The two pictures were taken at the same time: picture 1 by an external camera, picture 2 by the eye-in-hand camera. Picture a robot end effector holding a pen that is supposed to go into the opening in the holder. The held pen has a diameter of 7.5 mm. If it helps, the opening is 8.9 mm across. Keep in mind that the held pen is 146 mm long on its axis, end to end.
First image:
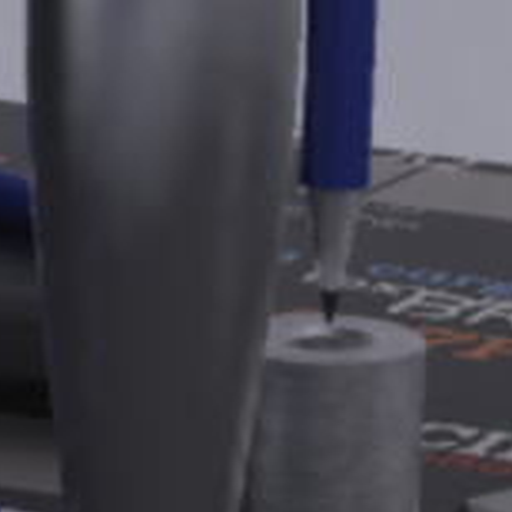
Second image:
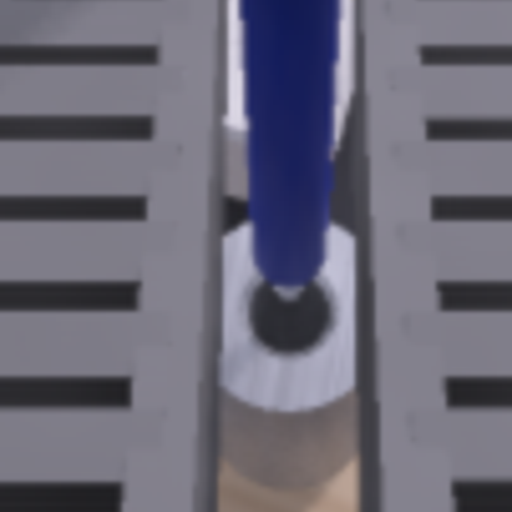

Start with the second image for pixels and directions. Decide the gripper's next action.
It's lined up and straight, so slide it straight in.

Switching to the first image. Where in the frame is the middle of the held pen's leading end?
[329, 322]

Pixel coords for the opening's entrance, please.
[325, 338]

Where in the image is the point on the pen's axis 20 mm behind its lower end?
[336, 138]

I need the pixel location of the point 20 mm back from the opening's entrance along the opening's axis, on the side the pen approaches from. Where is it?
[331, 154]

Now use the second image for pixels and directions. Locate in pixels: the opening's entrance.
[288, 309]

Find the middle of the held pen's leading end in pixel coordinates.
[288, 300]

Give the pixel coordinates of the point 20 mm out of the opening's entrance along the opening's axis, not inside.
[288, 244]

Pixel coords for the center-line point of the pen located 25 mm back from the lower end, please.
[289, 213]

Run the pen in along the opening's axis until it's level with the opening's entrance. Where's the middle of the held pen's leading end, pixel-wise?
[289, 306]

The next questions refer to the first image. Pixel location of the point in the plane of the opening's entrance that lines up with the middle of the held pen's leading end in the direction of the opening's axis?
[328, 338]
